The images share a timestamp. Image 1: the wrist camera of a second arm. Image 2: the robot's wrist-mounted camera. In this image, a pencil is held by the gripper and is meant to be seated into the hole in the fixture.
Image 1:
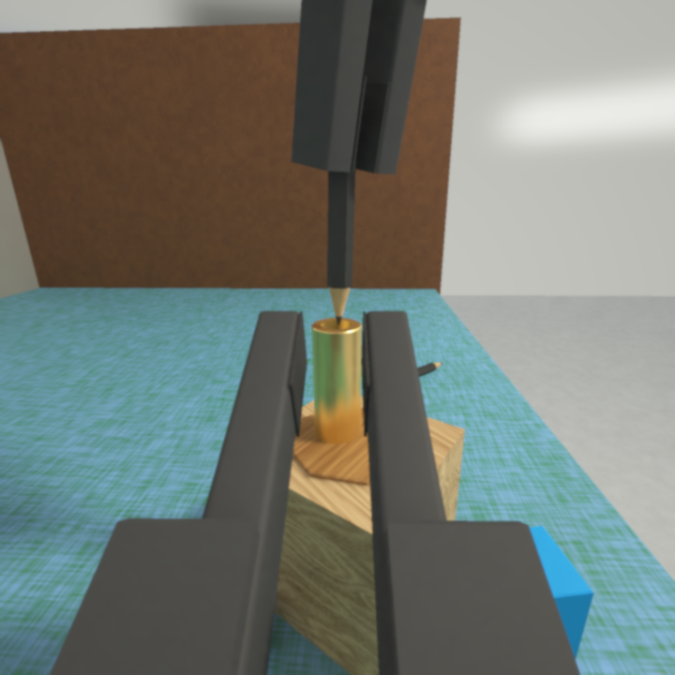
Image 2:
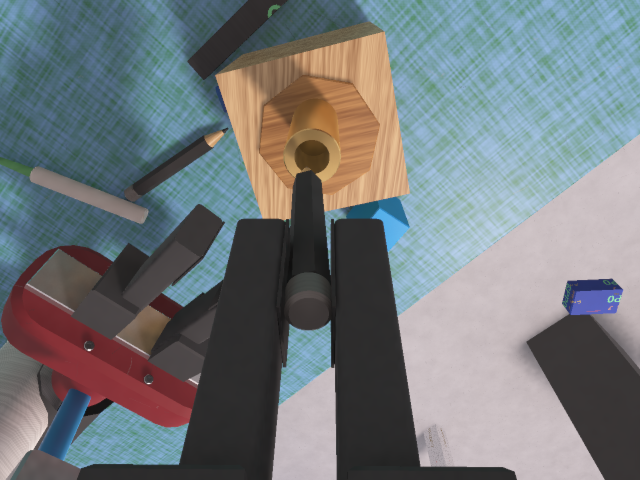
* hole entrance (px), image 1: (336, 324)
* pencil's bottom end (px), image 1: (338, 324)
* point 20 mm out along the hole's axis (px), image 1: (335, 278)
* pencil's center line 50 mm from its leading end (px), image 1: (341, 197)
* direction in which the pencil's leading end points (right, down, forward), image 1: [-0.02, 0.96, 0.29]
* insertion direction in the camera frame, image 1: [0.01, 0.95, 0.32]
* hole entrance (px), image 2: (312, 157)
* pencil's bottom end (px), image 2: (306, 167)
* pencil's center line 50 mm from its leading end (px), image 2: (307, 229)
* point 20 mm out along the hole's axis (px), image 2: (310, 176)
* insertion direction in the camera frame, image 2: [0.01, -0.48, 0.88]
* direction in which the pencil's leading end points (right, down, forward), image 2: [-0.03, -0.48, 0.88]
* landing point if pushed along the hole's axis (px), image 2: (306, 166)
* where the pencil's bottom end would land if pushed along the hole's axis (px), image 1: (338, 327)

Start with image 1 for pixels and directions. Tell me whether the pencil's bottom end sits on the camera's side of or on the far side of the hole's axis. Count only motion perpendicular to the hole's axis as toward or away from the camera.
camera's side

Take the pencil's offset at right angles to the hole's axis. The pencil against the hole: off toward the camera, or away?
toward the camera

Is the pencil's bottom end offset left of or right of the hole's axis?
right

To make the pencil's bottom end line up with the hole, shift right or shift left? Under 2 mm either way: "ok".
ok

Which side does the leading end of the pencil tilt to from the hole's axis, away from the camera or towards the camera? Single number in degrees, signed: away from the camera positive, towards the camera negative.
-2

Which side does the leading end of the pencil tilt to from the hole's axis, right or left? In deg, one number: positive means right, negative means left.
-2

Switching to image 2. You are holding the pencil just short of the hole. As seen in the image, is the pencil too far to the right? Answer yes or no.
No
